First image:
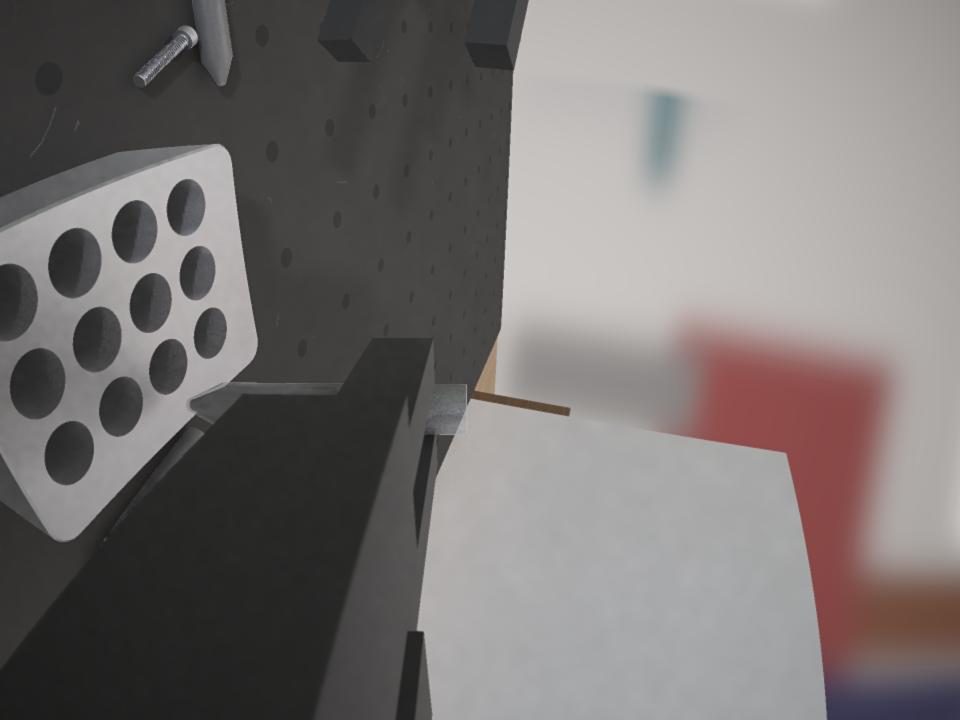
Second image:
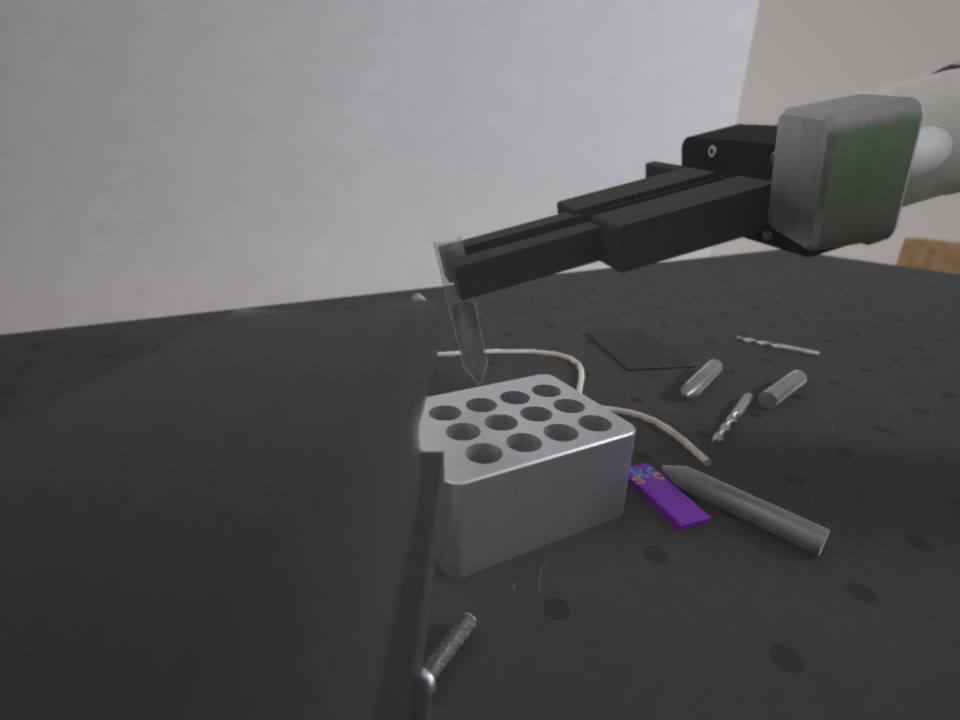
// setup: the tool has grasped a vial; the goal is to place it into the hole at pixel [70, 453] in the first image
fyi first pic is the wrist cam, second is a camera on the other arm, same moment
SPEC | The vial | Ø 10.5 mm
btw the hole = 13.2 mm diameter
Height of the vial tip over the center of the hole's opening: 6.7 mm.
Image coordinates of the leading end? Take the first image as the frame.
[188, 404]
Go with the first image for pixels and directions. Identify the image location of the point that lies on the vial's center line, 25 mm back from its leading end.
[287, 407]
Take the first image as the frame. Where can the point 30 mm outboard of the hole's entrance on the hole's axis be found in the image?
[170, 500]
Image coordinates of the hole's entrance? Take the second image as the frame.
[546, 390]
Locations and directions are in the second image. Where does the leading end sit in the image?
[479, 382]
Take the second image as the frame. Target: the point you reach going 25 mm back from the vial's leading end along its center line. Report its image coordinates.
[468, 331]
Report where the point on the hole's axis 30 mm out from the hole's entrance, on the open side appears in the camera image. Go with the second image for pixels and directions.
[551, 326]
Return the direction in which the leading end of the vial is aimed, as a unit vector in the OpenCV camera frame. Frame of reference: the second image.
[0.19, 0.85, 0.50]
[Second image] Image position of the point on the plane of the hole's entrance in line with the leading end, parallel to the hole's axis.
[479, 396]
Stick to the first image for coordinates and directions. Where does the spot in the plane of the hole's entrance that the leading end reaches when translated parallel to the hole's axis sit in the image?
[169, 398]
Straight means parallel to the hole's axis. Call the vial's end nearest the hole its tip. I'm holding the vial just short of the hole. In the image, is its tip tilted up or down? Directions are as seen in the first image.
Down
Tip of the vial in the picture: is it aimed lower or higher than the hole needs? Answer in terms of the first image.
lower
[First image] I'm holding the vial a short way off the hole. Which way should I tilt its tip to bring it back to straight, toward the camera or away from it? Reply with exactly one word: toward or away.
away
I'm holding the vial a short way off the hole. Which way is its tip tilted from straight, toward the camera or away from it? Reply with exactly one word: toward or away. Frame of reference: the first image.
toward
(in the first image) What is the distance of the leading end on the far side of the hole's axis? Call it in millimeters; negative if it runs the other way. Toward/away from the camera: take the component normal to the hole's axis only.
24.5
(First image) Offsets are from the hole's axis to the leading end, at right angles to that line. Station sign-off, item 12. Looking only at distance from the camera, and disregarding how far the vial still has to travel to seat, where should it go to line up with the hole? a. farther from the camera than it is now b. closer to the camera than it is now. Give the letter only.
b
